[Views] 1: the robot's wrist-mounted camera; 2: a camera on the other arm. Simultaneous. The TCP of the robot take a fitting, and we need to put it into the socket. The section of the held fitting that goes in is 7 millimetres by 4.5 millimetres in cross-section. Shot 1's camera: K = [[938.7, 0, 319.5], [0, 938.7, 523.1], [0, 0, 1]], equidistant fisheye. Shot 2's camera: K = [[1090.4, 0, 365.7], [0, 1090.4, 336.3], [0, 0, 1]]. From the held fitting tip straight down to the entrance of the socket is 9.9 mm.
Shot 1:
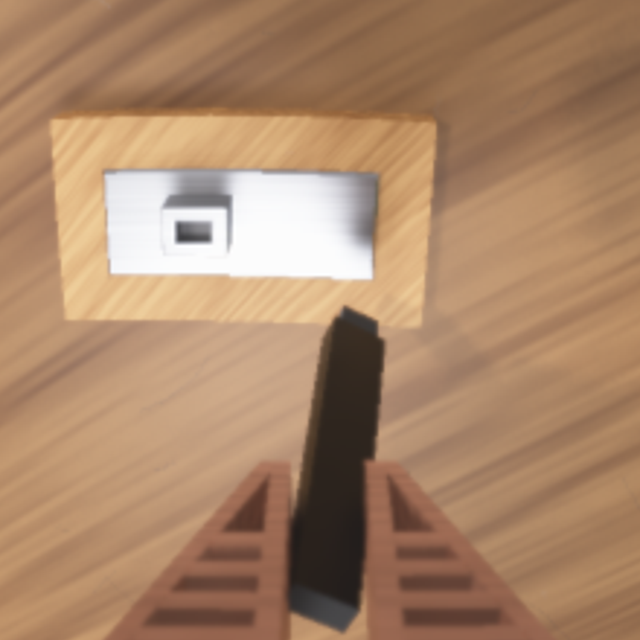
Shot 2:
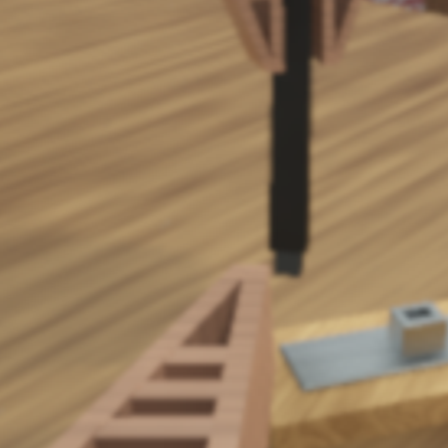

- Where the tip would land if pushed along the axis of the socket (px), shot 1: [355, 302]
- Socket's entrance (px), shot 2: [418, 313]
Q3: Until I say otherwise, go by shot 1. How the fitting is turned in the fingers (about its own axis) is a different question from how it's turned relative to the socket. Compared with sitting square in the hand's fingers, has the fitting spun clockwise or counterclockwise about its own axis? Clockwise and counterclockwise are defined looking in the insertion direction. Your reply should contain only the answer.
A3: Clockwise
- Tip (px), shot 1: [356, 322]
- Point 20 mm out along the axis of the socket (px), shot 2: [421, 242]
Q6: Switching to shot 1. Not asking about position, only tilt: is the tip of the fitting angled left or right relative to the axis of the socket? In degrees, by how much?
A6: Right, 3 deg
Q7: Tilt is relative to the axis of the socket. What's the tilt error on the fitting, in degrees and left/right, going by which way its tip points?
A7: 3° right
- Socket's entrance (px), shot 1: [194, 232]
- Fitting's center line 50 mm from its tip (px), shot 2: [291, 74]
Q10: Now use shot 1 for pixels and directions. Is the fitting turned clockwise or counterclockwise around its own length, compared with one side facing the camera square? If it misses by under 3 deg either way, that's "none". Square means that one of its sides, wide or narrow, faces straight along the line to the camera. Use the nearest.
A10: Clockwise
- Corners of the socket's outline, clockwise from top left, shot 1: [174, 219], [213, 219], [214, 244], [174, 244]
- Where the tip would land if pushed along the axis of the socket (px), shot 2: [289, 308]
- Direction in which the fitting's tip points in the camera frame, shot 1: [0.09, -0.63, 0.77]
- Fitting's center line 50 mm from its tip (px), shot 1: [335, 488]
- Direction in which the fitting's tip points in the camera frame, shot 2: [-0.05, 0.91, 0.42]
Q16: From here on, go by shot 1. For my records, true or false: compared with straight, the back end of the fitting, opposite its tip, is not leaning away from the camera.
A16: False
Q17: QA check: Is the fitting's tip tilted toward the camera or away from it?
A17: The tip is tilted 6° toward the camera.
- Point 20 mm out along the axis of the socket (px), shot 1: [177, 266]
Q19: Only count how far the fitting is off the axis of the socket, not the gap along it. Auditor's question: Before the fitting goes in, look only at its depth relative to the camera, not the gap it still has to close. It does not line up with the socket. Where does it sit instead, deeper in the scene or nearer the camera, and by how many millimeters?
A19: Deeper in the scene, 8 mm
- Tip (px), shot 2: [288, 273]
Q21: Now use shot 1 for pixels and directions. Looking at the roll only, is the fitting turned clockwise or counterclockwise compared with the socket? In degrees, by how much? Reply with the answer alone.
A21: Clockwise, 24 deg
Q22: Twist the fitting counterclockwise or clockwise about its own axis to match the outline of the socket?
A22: Counterclockwise
